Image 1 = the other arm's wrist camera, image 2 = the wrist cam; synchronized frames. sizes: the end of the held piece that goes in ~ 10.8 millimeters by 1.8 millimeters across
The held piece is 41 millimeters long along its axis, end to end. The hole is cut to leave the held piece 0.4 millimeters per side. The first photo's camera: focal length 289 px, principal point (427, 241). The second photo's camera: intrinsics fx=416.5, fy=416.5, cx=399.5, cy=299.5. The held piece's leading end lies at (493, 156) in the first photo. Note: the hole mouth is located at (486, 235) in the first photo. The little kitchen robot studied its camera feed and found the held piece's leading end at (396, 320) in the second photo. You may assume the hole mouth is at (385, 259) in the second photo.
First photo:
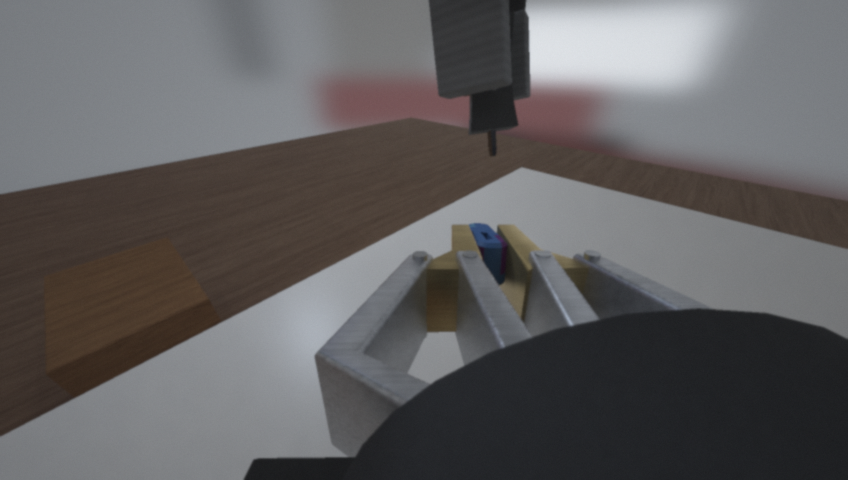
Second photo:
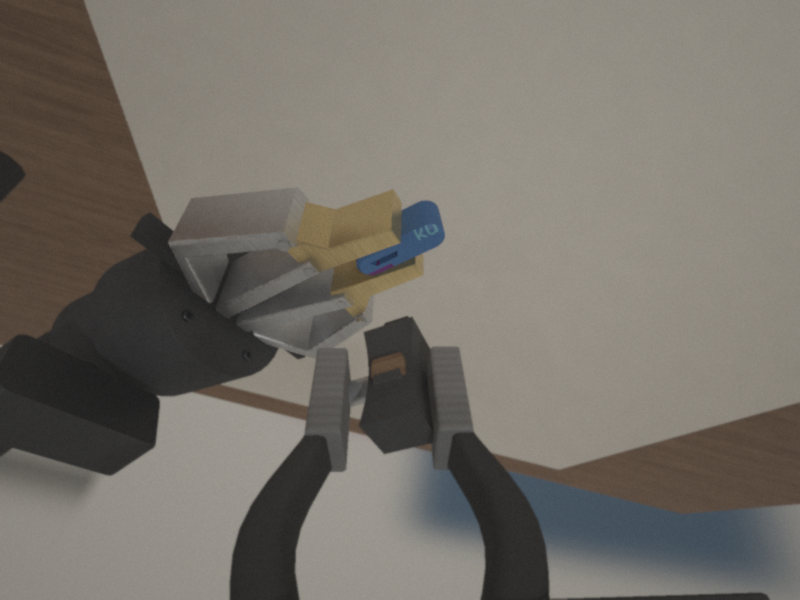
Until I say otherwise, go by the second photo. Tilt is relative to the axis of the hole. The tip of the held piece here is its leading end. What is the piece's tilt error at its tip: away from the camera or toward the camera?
The tip is off by 6.2° away from the camera.
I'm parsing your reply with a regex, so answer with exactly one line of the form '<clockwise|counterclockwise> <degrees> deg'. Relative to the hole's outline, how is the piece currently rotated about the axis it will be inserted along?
clockwise 6.3 deg
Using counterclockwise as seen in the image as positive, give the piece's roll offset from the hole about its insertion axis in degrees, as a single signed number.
-6.3
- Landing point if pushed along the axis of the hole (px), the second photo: (390, 259)
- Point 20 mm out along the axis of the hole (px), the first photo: (489, 183)
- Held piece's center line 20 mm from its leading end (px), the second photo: (398, 368)
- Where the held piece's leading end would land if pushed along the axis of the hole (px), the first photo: (488, 234)
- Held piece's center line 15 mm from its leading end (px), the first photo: (490, 112)
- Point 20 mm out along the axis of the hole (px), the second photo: (388, 298)
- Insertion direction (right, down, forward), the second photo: [-0.09, -0.74, 0.67]
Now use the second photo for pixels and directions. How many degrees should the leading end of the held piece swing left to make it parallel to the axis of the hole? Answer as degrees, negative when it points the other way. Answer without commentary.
3.0
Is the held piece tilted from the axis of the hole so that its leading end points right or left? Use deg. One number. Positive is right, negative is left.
3.0
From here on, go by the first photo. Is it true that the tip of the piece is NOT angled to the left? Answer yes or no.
yes
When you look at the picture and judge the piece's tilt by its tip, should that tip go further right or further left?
The tip should go further left.
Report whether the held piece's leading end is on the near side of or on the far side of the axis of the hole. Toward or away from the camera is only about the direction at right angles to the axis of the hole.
Far side
